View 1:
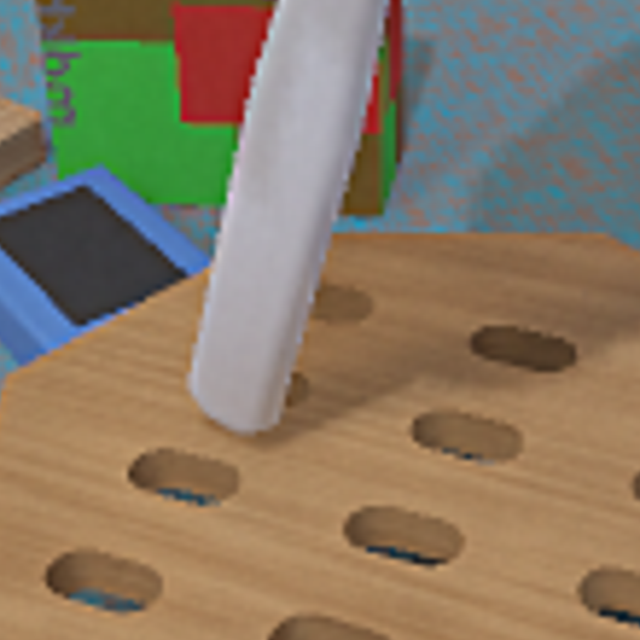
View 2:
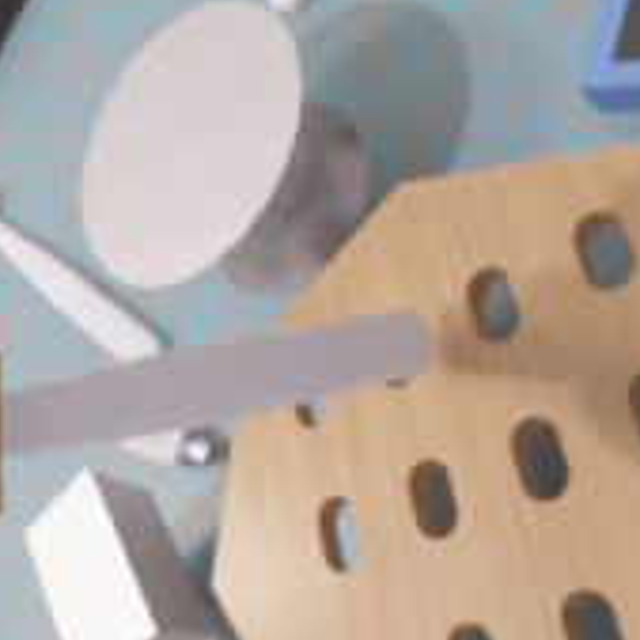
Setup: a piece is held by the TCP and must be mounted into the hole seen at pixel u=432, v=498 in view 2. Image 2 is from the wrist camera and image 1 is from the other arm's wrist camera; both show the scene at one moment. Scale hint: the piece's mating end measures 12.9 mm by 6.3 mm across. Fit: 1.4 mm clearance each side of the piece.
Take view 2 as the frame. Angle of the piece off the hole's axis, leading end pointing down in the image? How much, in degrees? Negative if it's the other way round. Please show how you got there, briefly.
Leading end at [425, 338]
50 mm back along its center line: [238, 377]
If it were straight, that would be at [254, 256]
The difference has a component of 118.2 px down in the image
At about 6.4 px/mm, that's 118.2 / 6.4 = 18.5 mm
Its rear end leans asin(18.5 / 50) = 22° that way, so its leading end points up in the image
Answer: -22
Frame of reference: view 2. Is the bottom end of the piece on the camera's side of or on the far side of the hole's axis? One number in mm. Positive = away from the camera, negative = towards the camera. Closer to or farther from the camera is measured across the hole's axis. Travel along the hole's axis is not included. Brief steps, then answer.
View 2: leading end at [425, 338], hole at [432, 498]
View 1: leading end at [230, 415], hole at [403, 535]
Let g be the gap along the axis, d the offset away from view 2's camera, and s the offset downward in view 2
s ≈ -27.3 mm
In view 2 it looks 9.1 mm out along the axis: 0.53 g + 0.84 d + 0.11 s = 9.1
In view 1 it looks 16.1 mm out along the axis: 0.75 g - 0.29 d - 0.59 s = 16.1
Solving: g = 4.5 mm, d = 11.6 mm
Answer: 11.6
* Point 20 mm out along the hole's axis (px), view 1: [402, 407]
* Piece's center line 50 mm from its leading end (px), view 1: [291, 166]
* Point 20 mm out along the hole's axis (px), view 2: [371, 481]
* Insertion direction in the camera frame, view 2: [0.70, 0.22, 0.68]
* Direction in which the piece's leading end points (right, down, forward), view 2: [0.75, -0.15, 0.64]
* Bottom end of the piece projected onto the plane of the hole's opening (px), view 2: [437, 344]
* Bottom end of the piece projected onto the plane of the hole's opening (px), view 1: [232, 440]
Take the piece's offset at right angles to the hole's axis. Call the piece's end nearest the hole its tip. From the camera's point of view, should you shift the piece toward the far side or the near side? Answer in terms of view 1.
The near side
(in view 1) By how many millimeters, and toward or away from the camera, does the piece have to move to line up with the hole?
20.7 mm toward the camera.
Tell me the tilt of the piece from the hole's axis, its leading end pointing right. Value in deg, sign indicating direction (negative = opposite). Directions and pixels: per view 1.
-11
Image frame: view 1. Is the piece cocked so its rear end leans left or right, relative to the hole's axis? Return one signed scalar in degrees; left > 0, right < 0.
-11
